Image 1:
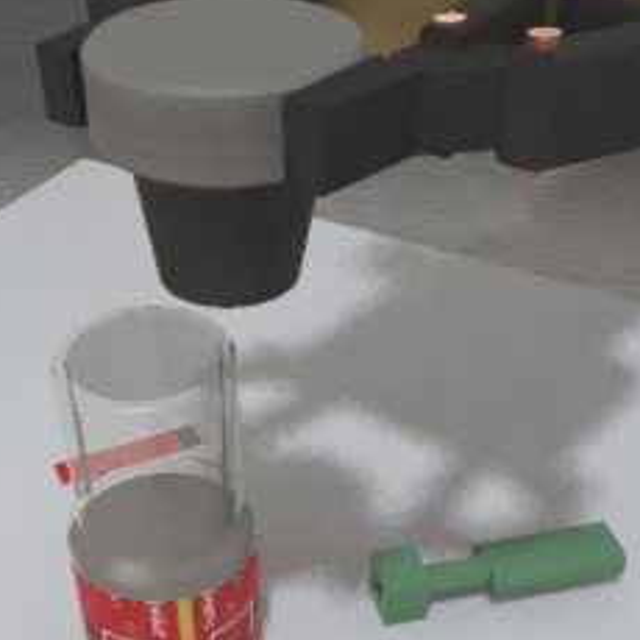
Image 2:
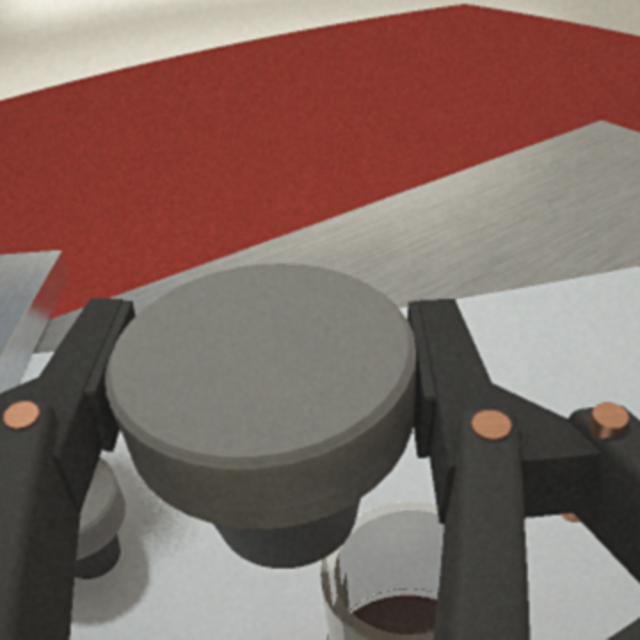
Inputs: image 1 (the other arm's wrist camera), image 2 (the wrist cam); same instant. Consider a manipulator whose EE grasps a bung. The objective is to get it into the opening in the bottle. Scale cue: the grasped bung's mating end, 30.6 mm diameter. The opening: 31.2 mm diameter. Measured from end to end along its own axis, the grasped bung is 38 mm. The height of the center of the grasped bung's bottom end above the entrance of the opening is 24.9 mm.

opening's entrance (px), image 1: x=142, y=354
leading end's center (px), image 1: x=229, y=271
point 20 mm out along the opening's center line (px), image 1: x=132, y=263
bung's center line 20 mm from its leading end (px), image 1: x=227, y=158
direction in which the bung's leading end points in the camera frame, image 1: [0.02, 0.73, 0.69]
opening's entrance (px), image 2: x=411, y=569
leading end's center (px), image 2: x=286, y=511
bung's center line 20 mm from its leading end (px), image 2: x=272, y=435
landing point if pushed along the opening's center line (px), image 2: x=300, y=583
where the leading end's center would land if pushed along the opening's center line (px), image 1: x=234, y=390
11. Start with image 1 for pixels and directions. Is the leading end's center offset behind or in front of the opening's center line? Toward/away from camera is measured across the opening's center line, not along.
in front
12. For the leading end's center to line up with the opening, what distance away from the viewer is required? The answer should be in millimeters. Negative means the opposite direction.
+14.4
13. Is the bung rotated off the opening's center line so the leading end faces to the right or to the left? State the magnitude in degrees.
1° left
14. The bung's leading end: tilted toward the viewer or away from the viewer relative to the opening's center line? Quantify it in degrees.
1° toward
